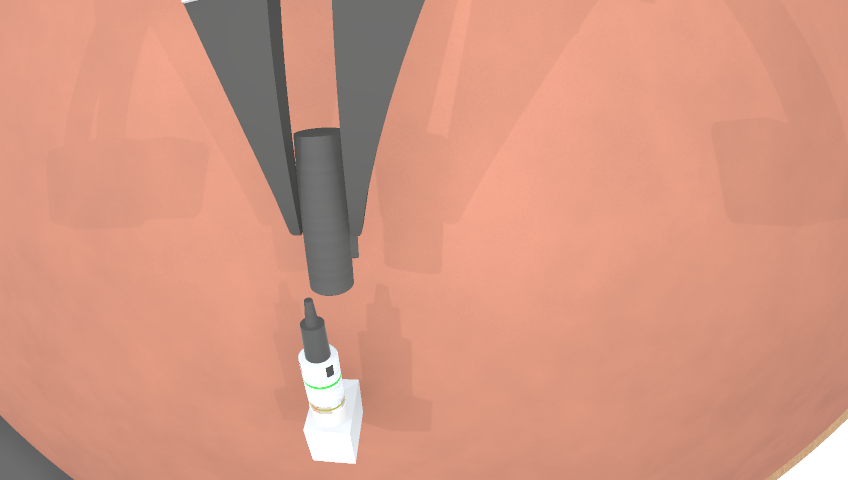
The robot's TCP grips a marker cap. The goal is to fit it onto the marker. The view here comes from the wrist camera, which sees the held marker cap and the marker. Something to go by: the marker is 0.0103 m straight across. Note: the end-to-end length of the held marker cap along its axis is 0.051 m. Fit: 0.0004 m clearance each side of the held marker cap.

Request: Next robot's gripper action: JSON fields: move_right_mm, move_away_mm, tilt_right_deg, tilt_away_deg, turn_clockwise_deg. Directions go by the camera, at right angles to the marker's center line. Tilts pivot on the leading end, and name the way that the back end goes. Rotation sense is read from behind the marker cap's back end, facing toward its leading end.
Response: {"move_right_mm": -9.0, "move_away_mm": 4.6, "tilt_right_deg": 0, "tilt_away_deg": 0, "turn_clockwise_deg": 0}
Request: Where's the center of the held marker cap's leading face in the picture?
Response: [332, 284]
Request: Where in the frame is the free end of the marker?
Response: [308, 300]
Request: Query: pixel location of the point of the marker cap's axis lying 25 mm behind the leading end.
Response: [325, 214]
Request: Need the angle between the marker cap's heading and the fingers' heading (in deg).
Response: 9
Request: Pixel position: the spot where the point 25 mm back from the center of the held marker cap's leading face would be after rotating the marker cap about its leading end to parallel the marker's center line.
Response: [324, 214]
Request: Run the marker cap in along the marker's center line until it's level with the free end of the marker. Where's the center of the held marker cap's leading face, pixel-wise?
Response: [334, 303]
